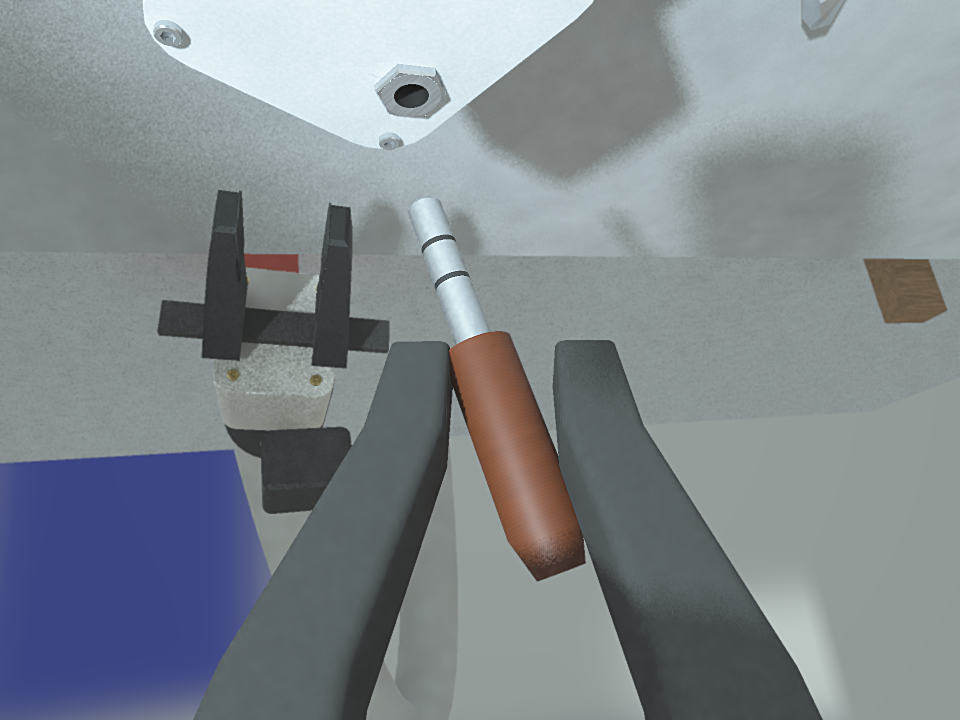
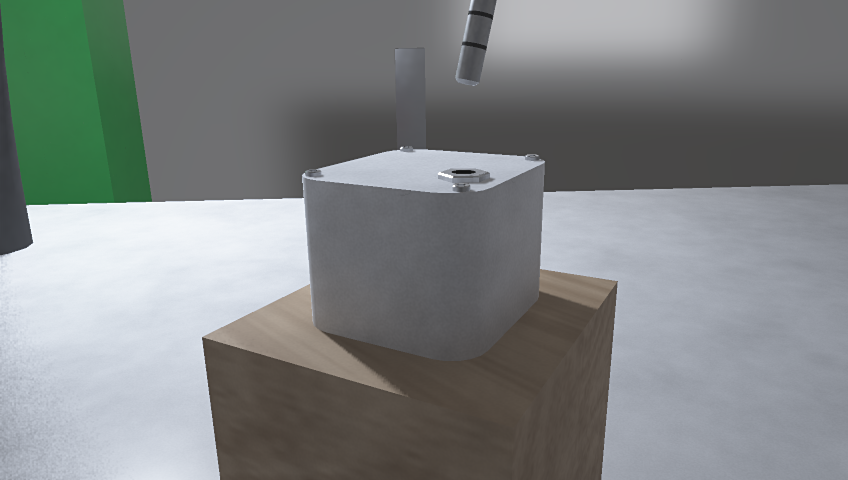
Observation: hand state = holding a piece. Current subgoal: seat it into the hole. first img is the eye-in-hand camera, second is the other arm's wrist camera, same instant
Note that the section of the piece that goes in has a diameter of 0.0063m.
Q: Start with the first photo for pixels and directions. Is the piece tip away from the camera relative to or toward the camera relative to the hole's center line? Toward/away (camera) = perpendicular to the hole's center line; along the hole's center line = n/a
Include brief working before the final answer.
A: The first photo: tip at (422, 204), hole at (411, 96)
The second photo: tip at (466, 84), hole at (463, 172)
Let g be the gap along the axis, d the offset away from the first photo's camera, and s the offset to the right in the first photo
s ≈ 0.1 mm
In the first photo it looks 18.5 mm out along the axis: 0.76 g + 0.65 d = 18.5
In the second photo it looks 22.4 mm out along the axis: 0.98 g - 0.17 d + 0.06 s = 22.4
Solving: g = 23.1 mm, d = 1.4 mm
So: Away
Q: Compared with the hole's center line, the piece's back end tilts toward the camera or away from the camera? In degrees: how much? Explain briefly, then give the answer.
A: If it were straight, the piece would be seen about 58° from end-on
It's seen about 57° from end-on
Its back end leans 58 - 57 = 1° toward the camera, so its tip points away from the camera
So: Toward, 1 deg
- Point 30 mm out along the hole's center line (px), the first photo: (425, 233)
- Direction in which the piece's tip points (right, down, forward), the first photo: [-0.33, -0.88, 0.33]
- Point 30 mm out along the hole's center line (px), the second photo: (464, 56)
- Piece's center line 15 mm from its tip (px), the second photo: (478, 23)
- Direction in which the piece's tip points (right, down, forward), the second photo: [-0.19, 0.96, 0.21]
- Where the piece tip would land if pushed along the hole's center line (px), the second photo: (465, 173)
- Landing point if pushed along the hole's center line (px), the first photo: (412, 101)
